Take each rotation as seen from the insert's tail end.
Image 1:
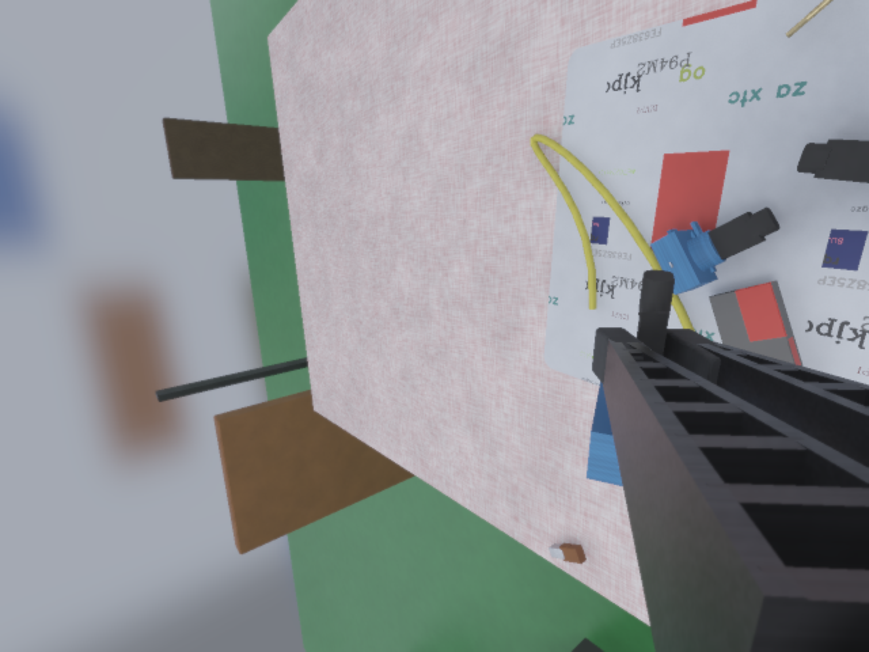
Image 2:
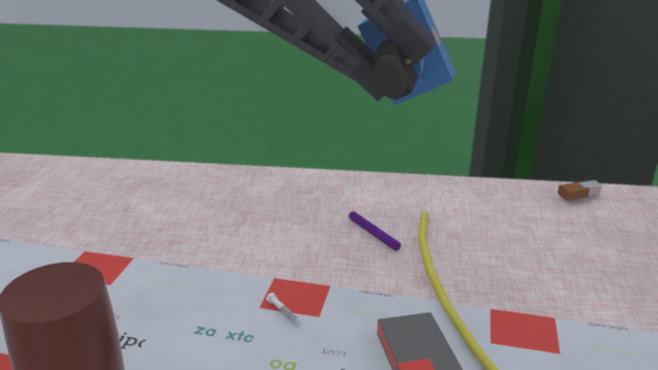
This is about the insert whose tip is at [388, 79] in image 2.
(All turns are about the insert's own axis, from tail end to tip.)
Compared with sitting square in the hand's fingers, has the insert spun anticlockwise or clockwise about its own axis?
anticlockwise

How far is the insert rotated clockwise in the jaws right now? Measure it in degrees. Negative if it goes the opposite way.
-21
